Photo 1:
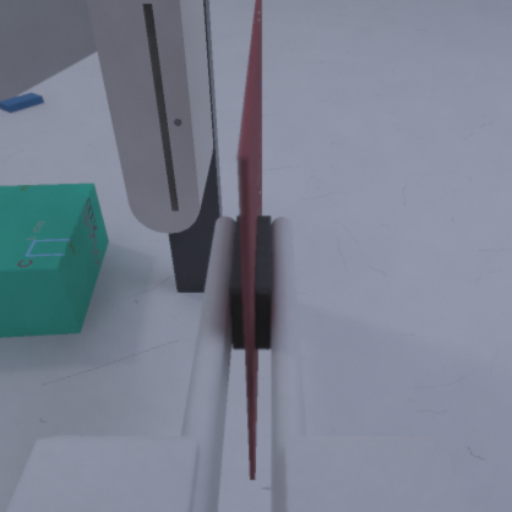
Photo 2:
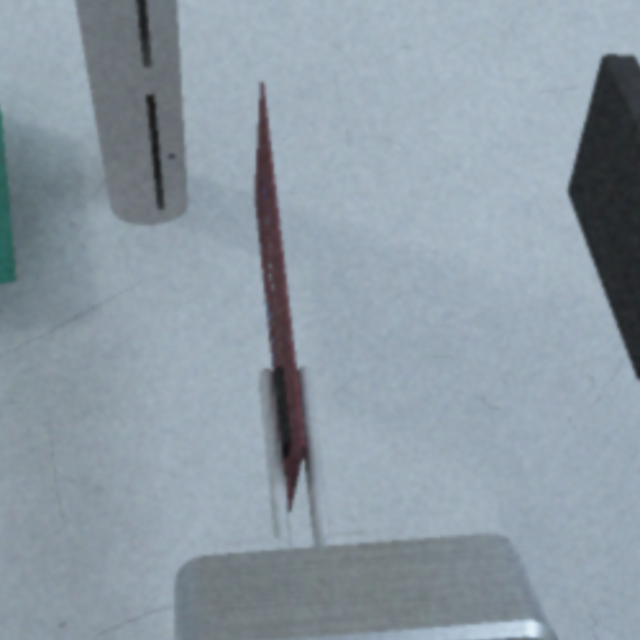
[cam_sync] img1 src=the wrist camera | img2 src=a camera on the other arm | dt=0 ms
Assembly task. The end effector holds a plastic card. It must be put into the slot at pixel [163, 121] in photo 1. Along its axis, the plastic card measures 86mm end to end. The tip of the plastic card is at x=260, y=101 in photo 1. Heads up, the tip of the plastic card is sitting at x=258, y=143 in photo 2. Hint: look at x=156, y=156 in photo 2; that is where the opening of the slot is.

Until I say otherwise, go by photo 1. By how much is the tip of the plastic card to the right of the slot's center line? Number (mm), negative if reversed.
+22.5
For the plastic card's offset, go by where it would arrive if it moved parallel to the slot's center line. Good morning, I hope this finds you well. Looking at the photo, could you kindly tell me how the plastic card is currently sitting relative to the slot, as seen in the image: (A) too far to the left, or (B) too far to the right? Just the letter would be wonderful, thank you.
B
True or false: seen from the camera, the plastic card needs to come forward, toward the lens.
False
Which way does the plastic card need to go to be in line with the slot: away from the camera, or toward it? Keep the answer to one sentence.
It needs to go away from the camera.
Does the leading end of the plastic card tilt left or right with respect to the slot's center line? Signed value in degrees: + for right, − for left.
0
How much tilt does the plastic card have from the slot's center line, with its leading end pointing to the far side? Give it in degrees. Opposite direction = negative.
-1
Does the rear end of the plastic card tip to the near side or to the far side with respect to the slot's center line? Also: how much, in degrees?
far side, 1 degree
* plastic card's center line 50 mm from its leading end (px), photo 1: x=256, y=206
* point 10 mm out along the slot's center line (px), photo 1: x=156, y=136
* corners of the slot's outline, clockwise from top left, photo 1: x=142, y=4, x=152, y=4, x=179, y=210, x=171, y=210
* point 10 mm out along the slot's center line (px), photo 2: x=158, y=190
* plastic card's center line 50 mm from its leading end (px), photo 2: x=278, y=327
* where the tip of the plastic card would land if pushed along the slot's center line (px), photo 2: x=257, y=136
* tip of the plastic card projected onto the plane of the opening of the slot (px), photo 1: x=260, y=98
